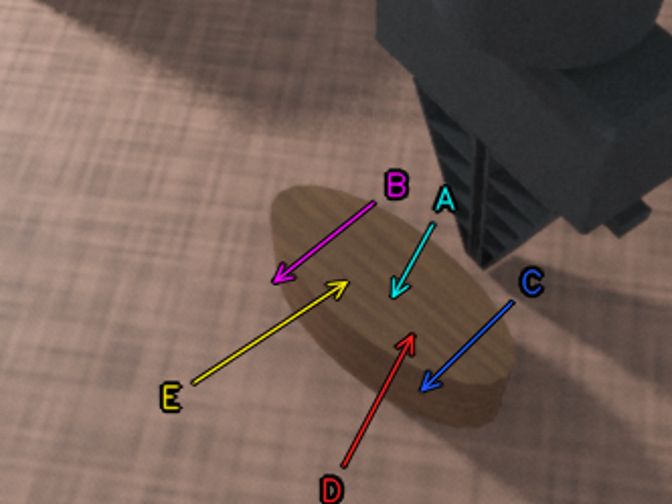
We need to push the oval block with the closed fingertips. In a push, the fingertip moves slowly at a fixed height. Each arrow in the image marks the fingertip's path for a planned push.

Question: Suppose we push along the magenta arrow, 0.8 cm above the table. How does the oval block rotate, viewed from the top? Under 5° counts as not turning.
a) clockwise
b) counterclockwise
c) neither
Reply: b
